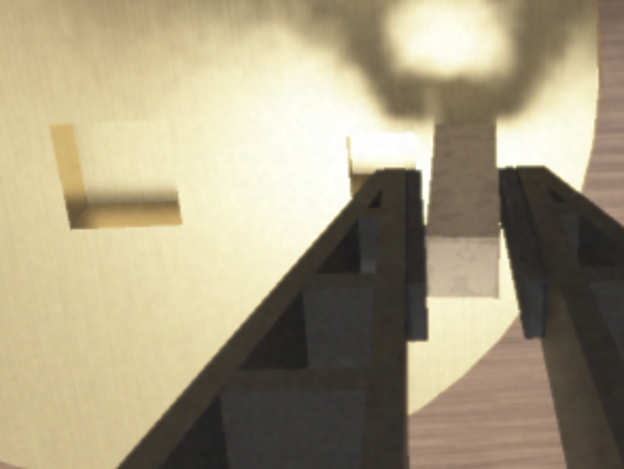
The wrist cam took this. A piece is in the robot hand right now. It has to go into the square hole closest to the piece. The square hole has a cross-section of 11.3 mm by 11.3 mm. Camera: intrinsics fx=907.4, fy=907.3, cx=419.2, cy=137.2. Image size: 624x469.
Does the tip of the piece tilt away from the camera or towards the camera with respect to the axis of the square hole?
Towards
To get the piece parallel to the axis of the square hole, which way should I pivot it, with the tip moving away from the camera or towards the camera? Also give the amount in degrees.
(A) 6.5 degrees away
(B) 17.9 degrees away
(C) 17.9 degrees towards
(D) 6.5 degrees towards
A
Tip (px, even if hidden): (465, 149)
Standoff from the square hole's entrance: 2.4 mm
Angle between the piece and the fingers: 7.9 degrees
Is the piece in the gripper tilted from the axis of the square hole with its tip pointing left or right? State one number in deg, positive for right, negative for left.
+4.4
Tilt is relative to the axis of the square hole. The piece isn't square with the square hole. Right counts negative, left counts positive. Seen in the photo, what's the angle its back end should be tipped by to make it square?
-4.4°
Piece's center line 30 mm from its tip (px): (462, 260)
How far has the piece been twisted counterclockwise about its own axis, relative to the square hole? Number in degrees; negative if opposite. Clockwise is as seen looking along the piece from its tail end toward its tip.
-0.9
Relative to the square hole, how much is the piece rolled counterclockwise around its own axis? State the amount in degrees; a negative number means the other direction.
-0.9
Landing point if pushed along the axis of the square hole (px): (464, 144)
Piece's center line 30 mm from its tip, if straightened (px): (479, 238)
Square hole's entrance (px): (381, 165)
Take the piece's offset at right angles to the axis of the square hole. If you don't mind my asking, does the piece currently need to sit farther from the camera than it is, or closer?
farther
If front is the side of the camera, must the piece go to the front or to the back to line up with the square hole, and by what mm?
To the back, 3.2 mm.
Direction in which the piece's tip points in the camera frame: [0.06, -0.48, 0.88]
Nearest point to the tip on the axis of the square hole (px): (381, 171)
